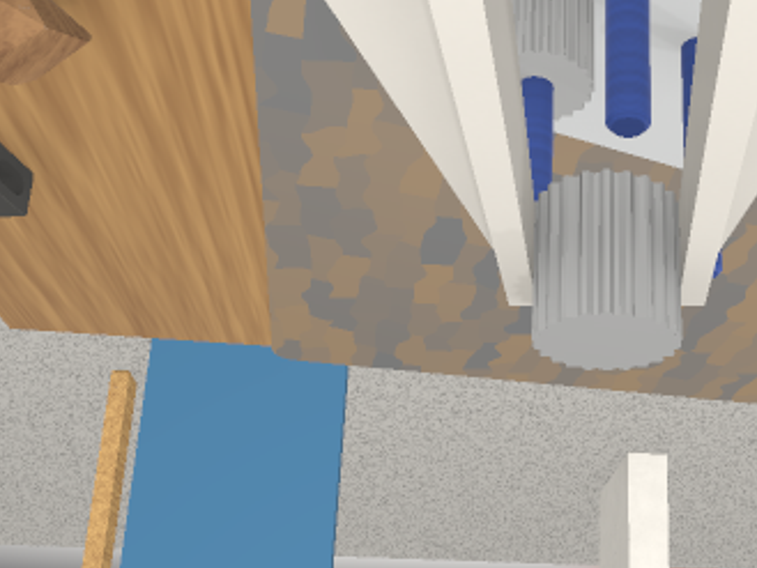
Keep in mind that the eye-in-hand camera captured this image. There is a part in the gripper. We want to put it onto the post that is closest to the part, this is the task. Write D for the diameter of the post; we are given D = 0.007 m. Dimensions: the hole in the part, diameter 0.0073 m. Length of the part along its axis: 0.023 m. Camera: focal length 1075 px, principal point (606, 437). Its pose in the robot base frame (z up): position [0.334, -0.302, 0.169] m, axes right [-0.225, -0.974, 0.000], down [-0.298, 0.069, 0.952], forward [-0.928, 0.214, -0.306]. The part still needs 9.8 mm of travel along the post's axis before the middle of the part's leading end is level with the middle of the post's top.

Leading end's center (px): (606, 208)
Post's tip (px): (628, 127)
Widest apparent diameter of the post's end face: 34 px
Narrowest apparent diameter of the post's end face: 20 px
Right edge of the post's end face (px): (645, 127)
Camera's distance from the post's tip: 17.0 cm
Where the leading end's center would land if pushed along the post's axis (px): (606, 153)
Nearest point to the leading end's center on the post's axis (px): (628, 184)
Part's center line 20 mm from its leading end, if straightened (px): (606, 326)
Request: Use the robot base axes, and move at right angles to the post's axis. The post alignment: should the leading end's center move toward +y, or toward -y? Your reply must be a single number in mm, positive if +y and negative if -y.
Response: -5
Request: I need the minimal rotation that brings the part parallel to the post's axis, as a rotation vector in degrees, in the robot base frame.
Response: [0, 0, 0]
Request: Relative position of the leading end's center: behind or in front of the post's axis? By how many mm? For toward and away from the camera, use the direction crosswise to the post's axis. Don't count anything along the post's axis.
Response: Behind, 7 mm
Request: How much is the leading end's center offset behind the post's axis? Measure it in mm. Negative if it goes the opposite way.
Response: 7
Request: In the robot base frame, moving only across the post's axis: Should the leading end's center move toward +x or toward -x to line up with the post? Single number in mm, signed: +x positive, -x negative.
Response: 6
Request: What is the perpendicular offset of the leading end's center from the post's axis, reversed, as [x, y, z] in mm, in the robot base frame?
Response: [6.2, -4.8, 0.0]
